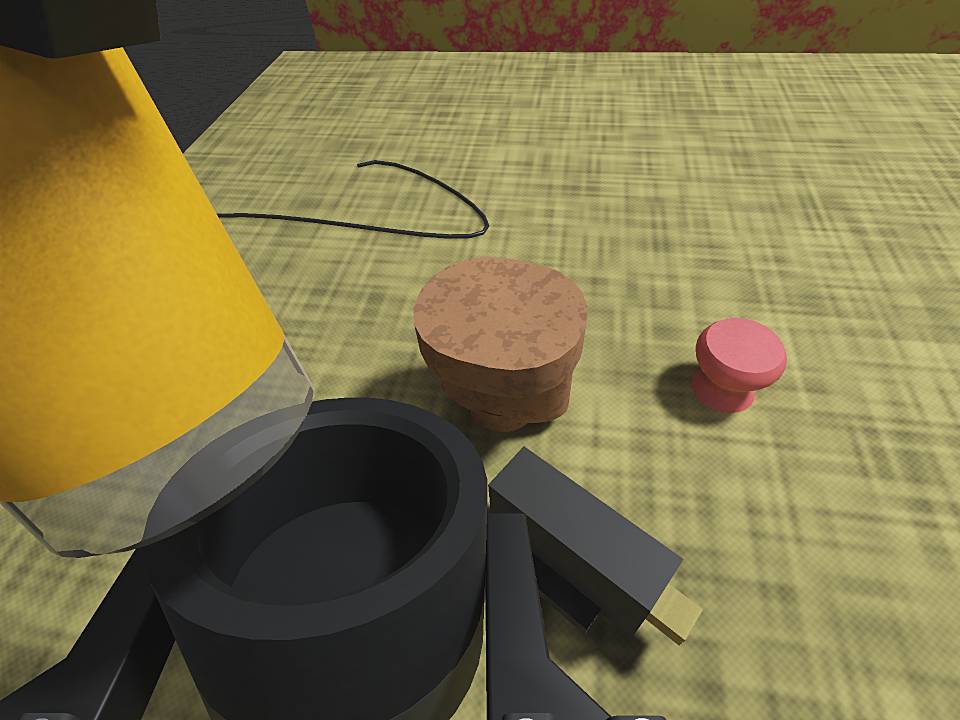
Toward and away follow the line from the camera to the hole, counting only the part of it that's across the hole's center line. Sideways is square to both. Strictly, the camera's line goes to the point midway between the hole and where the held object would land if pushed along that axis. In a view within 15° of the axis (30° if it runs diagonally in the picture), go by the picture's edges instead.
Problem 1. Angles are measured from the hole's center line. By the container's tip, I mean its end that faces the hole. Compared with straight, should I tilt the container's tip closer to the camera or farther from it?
Farther from the camera.
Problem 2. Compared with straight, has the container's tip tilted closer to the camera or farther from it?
Closer to the camera.
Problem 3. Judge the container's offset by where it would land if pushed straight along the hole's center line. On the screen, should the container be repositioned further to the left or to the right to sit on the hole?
It should be repositioned further to the right.
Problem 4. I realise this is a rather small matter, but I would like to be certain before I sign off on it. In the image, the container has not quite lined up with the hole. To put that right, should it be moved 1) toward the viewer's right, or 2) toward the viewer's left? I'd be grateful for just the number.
1
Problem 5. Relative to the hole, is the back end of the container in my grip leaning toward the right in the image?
No
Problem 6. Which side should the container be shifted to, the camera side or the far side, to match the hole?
The far side, 5.5 mm.
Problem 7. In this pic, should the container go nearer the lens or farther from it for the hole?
Farther
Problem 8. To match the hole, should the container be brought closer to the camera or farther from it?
Farther
